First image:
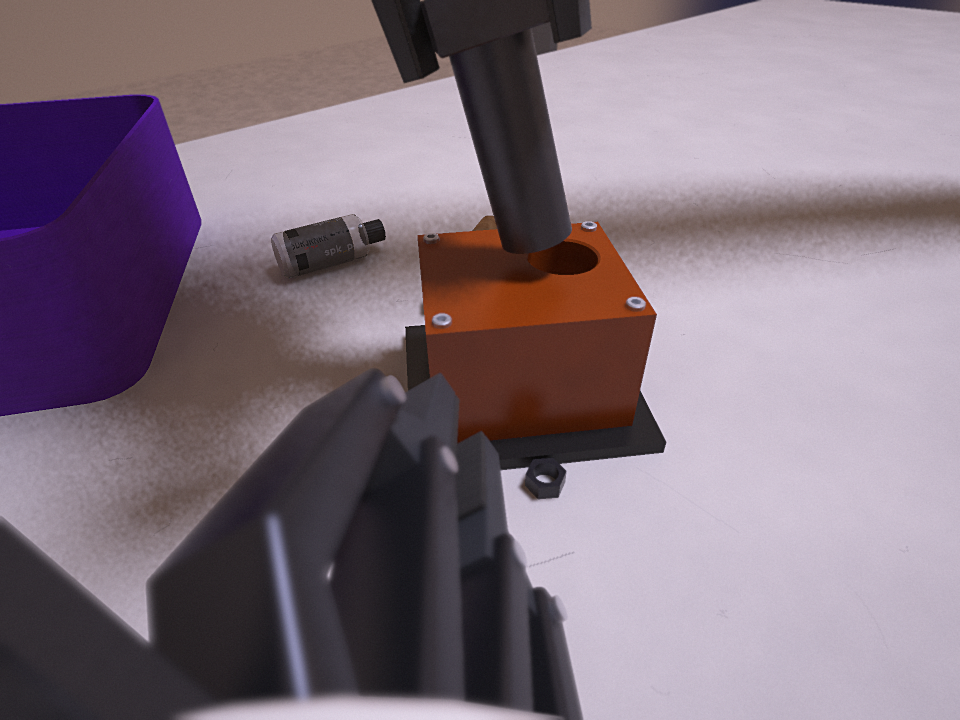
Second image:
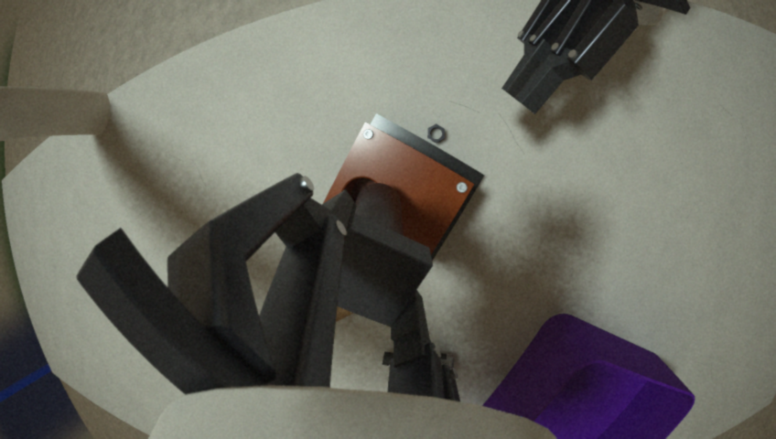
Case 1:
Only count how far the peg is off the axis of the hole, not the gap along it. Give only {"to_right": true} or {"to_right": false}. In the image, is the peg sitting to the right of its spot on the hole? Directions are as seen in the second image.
{"to_right": true}
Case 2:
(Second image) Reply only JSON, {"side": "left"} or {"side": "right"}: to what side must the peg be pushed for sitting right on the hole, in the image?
{"side": "left"}
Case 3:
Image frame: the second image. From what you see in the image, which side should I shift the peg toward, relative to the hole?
The left
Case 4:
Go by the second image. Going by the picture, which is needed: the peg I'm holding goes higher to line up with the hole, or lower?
higher
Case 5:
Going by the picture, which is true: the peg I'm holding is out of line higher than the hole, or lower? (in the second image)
lower
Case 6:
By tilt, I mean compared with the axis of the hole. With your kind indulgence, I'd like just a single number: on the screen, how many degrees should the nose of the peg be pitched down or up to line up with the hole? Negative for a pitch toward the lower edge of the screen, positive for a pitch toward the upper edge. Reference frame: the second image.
-13°
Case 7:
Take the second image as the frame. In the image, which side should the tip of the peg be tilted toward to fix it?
Right
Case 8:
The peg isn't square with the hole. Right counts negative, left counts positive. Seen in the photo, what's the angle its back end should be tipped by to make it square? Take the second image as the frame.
9°
